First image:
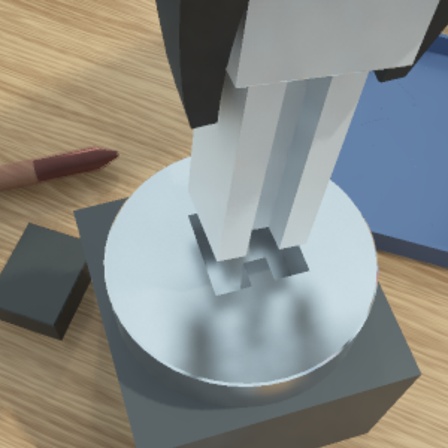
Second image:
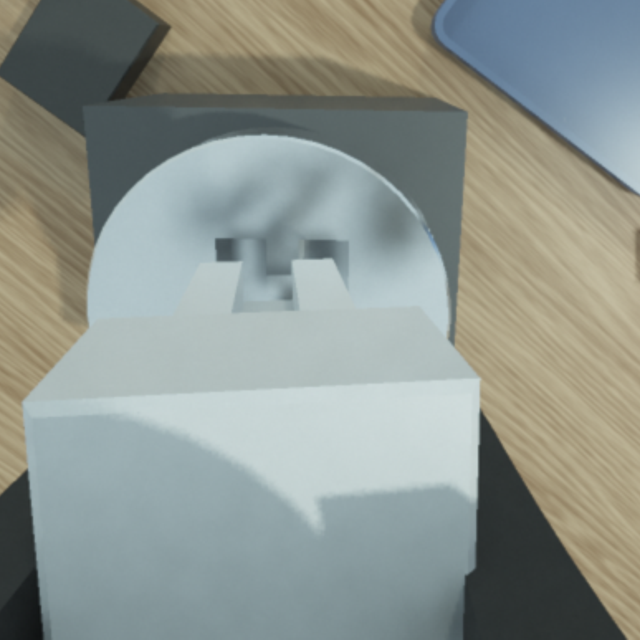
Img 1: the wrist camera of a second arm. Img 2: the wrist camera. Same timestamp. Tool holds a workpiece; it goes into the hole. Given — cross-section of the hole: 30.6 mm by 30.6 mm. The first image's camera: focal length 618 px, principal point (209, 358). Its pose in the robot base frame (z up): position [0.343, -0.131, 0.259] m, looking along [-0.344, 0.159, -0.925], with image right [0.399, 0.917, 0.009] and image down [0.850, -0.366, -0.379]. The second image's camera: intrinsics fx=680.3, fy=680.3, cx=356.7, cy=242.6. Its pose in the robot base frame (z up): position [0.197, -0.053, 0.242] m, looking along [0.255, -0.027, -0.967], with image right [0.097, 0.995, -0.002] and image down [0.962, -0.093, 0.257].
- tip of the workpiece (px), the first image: (245, 218)
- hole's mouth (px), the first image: (247, 242)
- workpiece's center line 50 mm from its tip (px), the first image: (279, 67)
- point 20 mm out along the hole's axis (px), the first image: (252, 204)
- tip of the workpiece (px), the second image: (268, 323)
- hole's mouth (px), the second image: (282, 302)
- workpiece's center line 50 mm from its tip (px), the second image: (268, 420)
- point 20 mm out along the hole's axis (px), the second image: (272, 335)
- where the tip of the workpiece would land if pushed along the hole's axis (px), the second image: (276, 302)
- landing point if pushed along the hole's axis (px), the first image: (242, 243)

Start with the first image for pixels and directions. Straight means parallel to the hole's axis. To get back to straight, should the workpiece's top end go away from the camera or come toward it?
Toward

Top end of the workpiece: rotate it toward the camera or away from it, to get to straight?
Toward

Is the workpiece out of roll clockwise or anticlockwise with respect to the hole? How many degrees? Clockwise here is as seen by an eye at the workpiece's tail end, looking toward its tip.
anticlockwise, 1°

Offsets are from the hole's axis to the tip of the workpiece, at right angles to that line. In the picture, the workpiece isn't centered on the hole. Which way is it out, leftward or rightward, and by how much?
Leftward, 1.5 mm

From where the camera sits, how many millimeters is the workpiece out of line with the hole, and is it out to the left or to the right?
1.5 mm, to the left

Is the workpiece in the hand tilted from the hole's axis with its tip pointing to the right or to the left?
left

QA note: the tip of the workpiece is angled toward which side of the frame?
Left

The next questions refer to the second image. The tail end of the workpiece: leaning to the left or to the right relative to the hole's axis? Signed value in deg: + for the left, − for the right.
-5

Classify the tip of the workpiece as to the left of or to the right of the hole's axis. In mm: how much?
left, 1.5 mm

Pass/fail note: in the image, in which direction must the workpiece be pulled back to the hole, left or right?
Right
